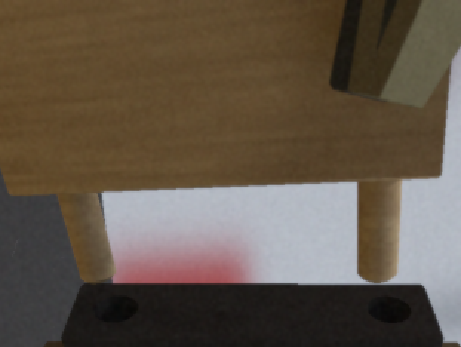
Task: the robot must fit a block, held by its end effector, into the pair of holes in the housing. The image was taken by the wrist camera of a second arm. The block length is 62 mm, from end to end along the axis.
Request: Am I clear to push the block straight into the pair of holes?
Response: Not yet. Swing the block's tail end 5° to the right and 10° toward the viewer, pivoting on its leading end. Turn it 11° anticlockwise, as seen from its tail end. Move the block 2.9 mm to the right. Then slide it straight in.
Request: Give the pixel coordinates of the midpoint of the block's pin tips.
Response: (230,277)
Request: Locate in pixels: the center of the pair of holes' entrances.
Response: (252,308)
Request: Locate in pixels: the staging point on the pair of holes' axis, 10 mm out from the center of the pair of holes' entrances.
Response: (252,247)
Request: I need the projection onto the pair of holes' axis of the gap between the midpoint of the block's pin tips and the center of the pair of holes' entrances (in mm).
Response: 5.5 mm
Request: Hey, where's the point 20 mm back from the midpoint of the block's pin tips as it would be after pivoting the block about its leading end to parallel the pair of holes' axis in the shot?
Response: (226,126)
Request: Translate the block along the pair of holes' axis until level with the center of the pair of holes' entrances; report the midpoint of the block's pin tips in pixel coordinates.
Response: (231,309)
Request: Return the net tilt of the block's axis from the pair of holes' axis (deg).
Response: 12°
